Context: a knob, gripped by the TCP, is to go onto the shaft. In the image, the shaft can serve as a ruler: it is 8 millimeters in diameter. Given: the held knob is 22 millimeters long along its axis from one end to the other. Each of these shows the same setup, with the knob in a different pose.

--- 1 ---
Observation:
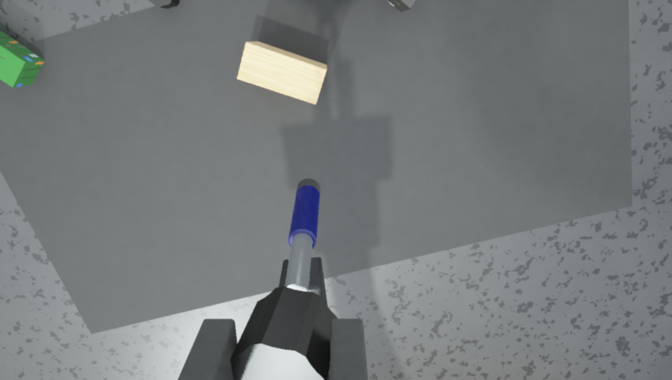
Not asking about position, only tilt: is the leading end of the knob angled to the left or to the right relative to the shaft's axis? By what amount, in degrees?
9° right
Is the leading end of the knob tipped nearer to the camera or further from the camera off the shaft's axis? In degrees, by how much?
1° nearer
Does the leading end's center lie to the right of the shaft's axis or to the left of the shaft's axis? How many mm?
1.1 mm right
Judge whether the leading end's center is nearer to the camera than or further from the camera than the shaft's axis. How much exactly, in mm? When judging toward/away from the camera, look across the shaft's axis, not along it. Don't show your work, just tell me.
0.9 mm nearer
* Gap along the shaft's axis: 12.1 mm

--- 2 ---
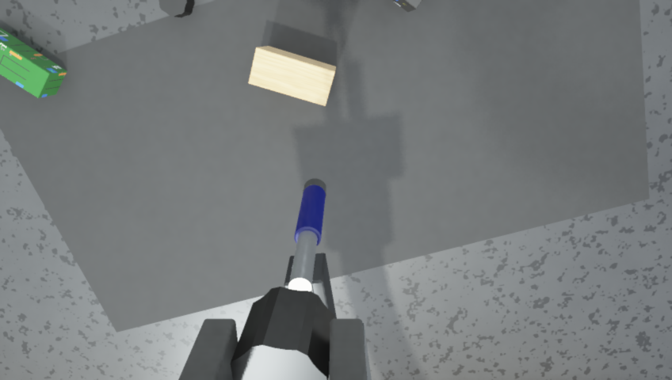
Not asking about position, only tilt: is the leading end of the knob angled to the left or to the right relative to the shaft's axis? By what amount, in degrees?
4° right
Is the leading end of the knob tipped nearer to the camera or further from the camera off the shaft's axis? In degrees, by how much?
1° nearer
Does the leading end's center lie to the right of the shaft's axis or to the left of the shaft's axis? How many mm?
0.7 mm left
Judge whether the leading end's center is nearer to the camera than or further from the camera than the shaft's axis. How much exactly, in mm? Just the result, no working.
4.7 mm nearer
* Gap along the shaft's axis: 19.7 mm
